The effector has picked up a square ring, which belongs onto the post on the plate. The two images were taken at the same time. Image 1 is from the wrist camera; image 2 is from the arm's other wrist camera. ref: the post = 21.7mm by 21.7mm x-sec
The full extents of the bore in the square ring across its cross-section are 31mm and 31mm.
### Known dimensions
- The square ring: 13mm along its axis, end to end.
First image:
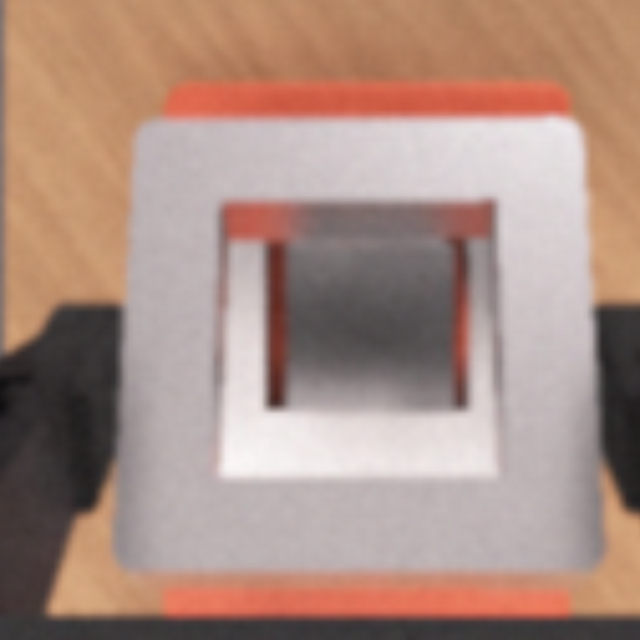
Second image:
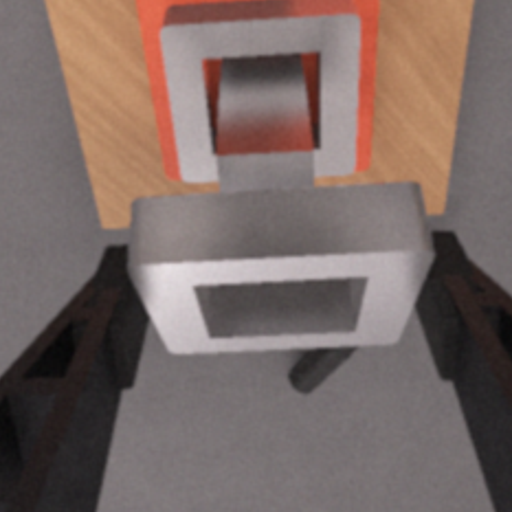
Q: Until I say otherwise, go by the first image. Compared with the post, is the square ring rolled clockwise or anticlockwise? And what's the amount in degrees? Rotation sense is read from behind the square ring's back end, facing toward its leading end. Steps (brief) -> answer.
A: Across its leading end, its midline runs from (139, 366) to (579, 365)
Matched to the post, that would run from (139, 366) to (579, 365)
So it's rolled about 0°
So: 0 degrees
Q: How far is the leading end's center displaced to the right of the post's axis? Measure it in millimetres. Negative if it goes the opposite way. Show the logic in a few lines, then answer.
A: Leading end at (359, 365), post at (370, 330)
Gap along the axis ≈ 21.5 mm
Pushed straight on, it lands at (357, 348)
Its miss has a component of 12.8 px to the left
Scale that way ≈ 7.75 px/mm
Offset = 12.8 / 7.75 = 1.7 mm
So: -1.7
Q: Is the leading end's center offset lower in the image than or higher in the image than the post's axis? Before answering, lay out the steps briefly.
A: Leading end at (359, 365), post at (370, 330)
Gap along the axis ≈ 21.5 mm
Pushed straight on, it lands at (357, 348)
Its miss has a component of 17.7 px toward the bottom of the picture
Scale that way ≈ 7.76 px/mm
Offset = 17.7 / 7.76 = 2.3 mm
So: Lower
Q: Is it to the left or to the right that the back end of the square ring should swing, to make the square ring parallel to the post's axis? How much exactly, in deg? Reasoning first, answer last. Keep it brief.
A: Leading end at (359, 365)
10 mm back along its center line: (358, 341)
If it were straight, that would be at (359, 375)
The difference has a component of 1.4 px to the left
At about 9.11 px/mm, that's 1.4 / 9.11 = 0.2 mm
Its back end leans asin(0.2 / 10) = 1° that way, so its leading end points to the right
So: 1 degree right
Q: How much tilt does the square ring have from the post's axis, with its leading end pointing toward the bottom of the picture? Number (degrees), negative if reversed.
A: 22
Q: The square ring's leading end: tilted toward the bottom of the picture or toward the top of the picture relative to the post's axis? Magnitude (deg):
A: 22 degrees down
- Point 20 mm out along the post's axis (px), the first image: (373, 344)
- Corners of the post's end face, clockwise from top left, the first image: (286, 246), (454, 246), (454, 414), (286, 414)
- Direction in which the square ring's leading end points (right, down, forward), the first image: [0.02, 0.38, 0.92]
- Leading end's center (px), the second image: (276, 249)
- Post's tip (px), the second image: (266, 191)
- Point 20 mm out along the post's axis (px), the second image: (269, 252)
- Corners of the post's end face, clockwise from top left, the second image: (215, 156), (313, 151), (314, 224), (223, 228)
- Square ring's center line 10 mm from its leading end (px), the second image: (279, 295)
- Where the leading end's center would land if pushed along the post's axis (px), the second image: (273, 183)
